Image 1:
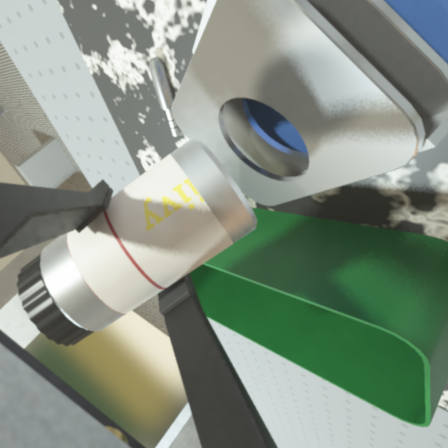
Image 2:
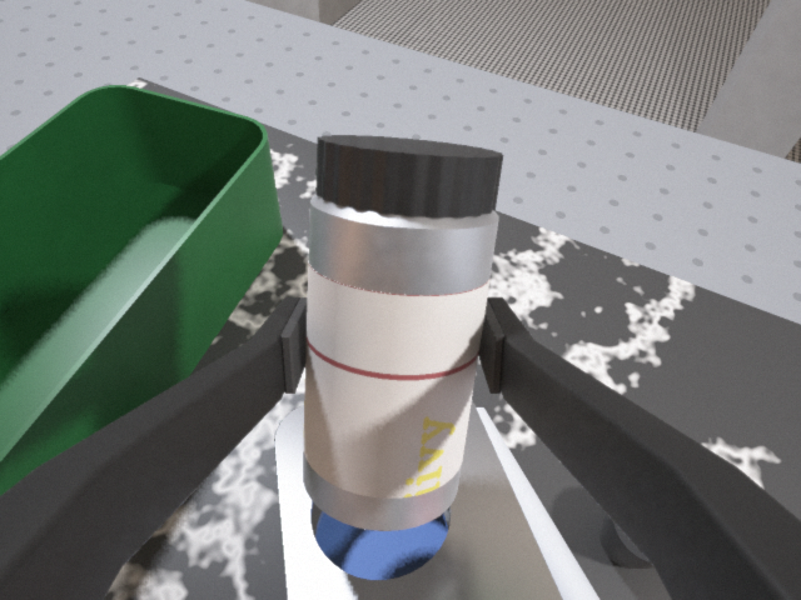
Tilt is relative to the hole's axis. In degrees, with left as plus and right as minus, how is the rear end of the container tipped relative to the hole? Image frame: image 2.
-6°
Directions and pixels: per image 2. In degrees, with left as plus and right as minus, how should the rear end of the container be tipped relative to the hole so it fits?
+6°
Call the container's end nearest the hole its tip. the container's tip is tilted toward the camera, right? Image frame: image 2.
yes
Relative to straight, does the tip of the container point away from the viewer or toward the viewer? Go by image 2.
toward
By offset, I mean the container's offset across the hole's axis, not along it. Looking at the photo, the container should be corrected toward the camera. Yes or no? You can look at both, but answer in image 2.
No
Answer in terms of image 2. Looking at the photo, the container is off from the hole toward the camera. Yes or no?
Yes
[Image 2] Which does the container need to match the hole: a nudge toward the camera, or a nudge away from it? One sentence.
It needs a nudge away from the camera.
